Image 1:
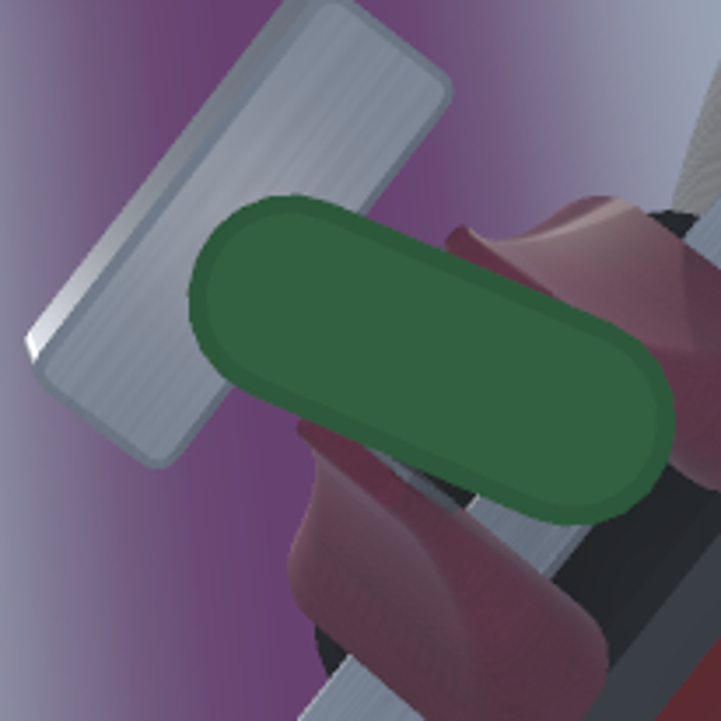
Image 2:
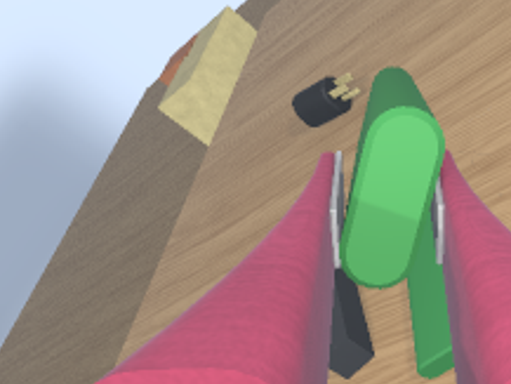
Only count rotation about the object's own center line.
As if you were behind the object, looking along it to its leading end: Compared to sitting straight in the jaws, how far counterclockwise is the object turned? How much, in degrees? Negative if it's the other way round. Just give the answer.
-16
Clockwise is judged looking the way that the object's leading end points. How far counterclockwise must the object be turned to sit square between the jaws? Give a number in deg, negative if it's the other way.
16
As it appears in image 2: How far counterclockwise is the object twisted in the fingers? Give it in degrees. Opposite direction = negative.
-16
